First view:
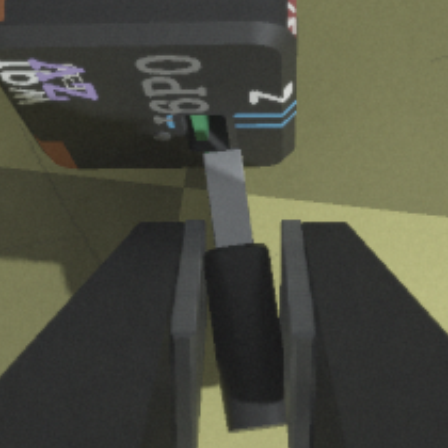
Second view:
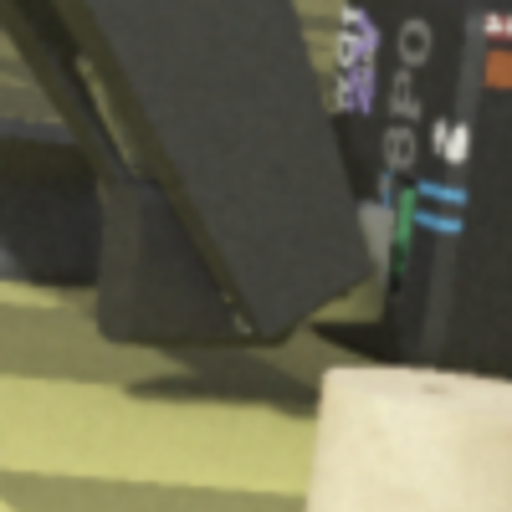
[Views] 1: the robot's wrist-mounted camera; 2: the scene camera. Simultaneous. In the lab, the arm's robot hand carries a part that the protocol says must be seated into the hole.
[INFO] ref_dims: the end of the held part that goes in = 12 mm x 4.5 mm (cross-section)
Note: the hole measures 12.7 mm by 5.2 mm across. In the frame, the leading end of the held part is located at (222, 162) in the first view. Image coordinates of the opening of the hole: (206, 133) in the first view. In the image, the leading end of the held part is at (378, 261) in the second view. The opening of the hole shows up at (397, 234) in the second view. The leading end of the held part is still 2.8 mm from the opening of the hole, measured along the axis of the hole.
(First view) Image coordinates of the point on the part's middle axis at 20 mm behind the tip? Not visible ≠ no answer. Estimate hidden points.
(244, 322)
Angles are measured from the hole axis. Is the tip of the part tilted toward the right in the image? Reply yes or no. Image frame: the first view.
no
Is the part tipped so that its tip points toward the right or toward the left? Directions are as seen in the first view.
Its tip points toward the left.
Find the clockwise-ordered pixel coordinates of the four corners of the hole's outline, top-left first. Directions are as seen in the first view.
(180, 115), (225, 114), (230, 150), (189, 151)
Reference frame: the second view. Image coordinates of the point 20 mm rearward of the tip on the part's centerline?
(220, 262)
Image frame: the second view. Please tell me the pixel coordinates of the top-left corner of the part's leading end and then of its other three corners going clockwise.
(372, 202), (395, 210), (383, 320), (360, 311)
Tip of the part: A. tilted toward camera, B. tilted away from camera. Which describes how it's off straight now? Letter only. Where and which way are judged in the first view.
A
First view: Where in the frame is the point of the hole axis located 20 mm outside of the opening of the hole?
(205, 295)
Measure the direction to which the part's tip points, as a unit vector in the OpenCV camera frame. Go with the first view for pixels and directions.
[-0.14, -0.98, 0.18]
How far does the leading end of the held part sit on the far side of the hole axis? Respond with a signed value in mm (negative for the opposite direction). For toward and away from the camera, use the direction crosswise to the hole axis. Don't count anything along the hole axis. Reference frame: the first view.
2.7
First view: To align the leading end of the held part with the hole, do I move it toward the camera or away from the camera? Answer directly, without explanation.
toward
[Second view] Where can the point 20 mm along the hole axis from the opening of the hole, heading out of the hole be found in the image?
(230, 220)
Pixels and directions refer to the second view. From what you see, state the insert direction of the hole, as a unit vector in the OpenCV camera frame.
[0.89, 0.09, 0.44]
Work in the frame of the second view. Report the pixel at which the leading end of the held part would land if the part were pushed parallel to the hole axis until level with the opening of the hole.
(401, 262)
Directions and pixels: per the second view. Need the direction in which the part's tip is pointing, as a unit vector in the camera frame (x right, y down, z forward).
[0.83, 0.00, 0.55]
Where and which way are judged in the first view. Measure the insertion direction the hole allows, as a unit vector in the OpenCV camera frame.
[0.00, -0.97, 0.24]
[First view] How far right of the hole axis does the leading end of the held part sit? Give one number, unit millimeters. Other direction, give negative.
1.9
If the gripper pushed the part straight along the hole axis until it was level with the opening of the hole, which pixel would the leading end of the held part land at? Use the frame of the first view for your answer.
(222, 141)
